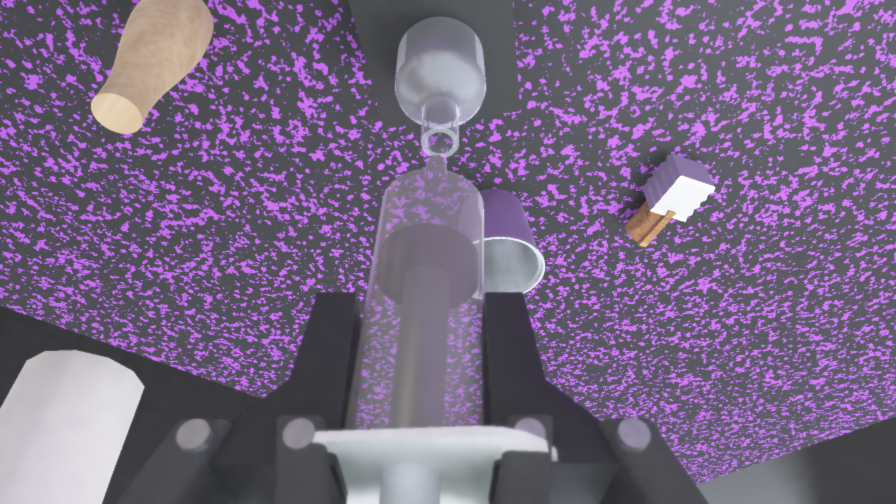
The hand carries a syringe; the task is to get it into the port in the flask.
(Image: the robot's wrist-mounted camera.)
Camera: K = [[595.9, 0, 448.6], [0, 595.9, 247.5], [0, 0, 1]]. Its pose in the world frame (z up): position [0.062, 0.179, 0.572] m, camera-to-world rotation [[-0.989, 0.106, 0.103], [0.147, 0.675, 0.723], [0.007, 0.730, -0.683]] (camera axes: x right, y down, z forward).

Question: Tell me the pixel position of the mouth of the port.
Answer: (440, 143)

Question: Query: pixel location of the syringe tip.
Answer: (436, 162)

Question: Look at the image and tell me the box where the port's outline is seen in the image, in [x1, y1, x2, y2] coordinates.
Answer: [426, 132, 453, 153]

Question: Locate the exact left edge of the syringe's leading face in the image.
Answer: (426, 162)

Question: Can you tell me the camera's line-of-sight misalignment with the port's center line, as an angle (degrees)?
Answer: 36.9

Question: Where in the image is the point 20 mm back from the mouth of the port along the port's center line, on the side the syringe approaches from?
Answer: (439, 195)

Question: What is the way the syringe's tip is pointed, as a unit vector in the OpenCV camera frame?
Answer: [0.04, -0.73, 0.68]

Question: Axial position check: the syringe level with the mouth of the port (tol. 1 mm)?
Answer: No

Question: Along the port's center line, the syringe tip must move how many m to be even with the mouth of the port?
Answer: 0.0109 m

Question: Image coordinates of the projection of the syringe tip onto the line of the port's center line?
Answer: (439, 170)

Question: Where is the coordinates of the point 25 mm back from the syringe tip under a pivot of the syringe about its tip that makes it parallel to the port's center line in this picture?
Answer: (435, 236)

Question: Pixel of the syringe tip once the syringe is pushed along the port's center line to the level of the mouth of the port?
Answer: (437, 135)

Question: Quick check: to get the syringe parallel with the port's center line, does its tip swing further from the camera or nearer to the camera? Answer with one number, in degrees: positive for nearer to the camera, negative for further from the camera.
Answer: 0.0

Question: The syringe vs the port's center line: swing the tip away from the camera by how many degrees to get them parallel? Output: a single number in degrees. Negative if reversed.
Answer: 0.0

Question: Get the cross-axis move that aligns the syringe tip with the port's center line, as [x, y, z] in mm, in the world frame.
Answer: [-0.4, 2.5, 0.0]

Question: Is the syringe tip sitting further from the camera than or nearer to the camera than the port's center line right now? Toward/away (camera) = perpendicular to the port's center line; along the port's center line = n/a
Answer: Nearer

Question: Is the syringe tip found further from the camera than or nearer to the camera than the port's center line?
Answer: Nearer

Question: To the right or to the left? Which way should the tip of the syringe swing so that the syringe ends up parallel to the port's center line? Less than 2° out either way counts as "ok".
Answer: Left

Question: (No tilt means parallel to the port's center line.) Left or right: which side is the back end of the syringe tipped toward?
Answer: Left

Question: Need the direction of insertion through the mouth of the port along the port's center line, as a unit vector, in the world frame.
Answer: [0.00, 0.00, -1.00]

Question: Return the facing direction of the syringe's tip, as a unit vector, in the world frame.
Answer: [-0.04, 0.01, -1.00]

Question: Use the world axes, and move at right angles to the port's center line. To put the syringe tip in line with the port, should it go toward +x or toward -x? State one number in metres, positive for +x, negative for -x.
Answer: -0.0004
